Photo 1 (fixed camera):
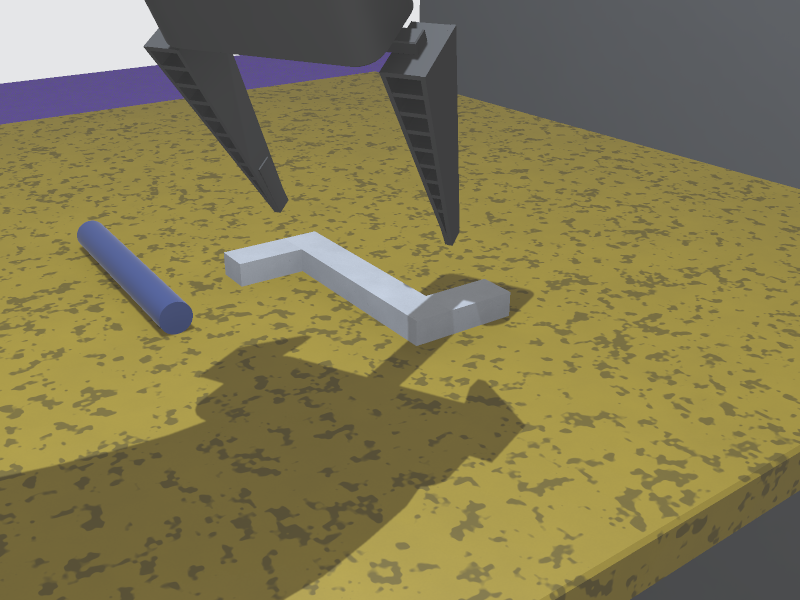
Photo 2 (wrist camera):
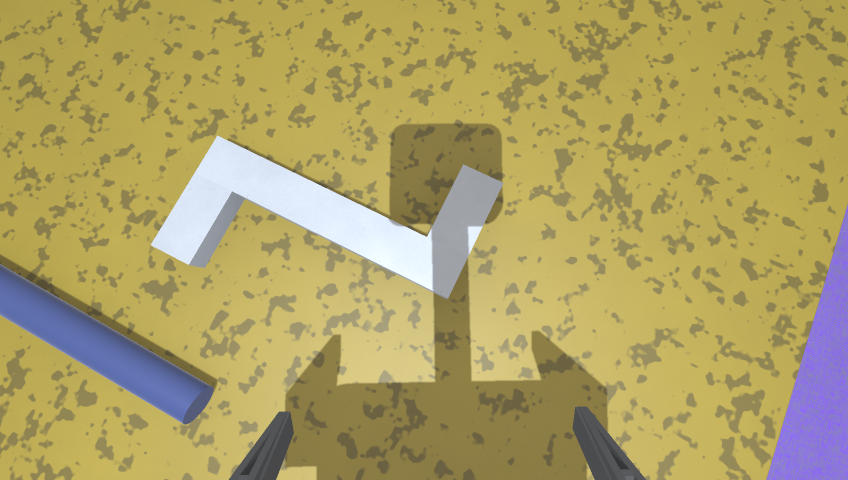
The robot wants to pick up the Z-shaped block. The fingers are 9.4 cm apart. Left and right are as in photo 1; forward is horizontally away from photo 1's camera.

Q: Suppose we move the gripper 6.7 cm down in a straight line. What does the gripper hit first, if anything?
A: Nothing
